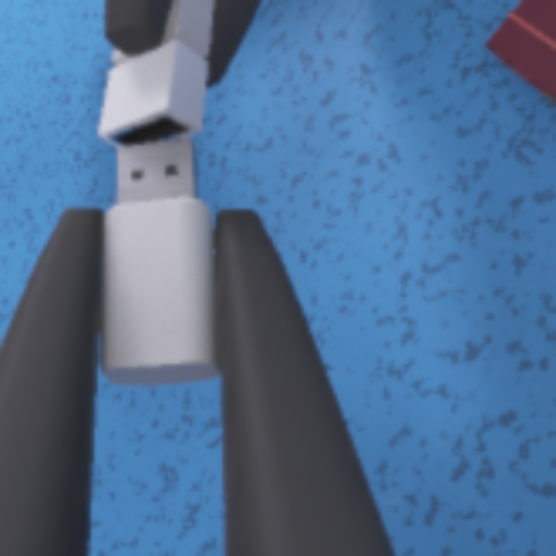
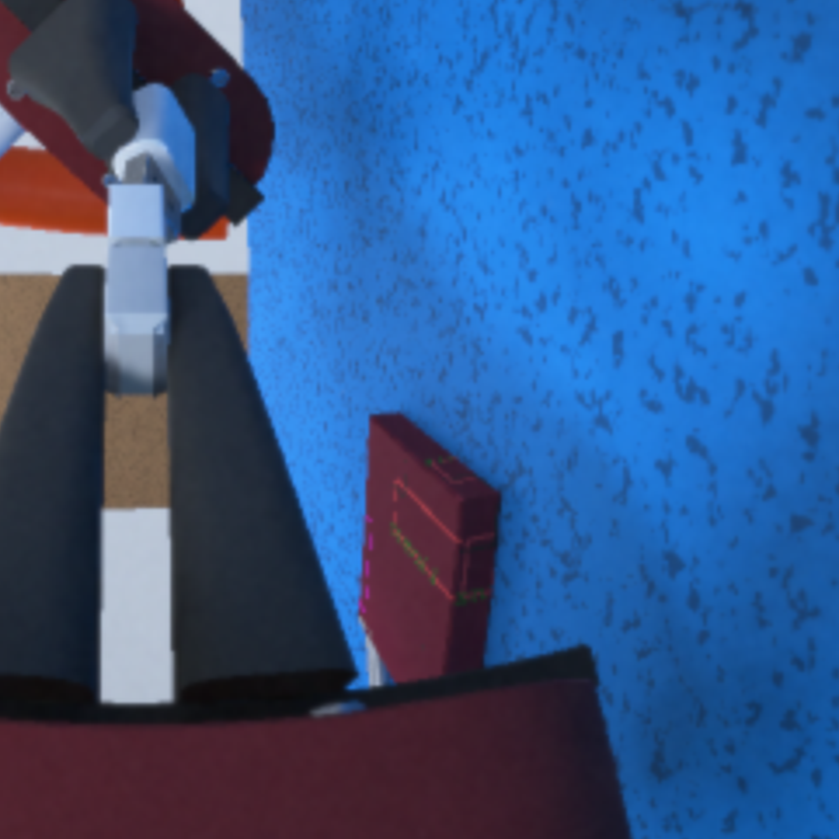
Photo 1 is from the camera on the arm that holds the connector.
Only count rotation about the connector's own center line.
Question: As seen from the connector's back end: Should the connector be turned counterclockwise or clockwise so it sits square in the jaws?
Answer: Clockwise
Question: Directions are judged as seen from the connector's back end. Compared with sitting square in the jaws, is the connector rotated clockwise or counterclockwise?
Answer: Counterclockwise
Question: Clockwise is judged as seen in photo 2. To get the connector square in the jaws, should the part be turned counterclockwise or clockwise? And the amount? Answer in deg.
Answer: Counterclockwise, 14.4 degrees
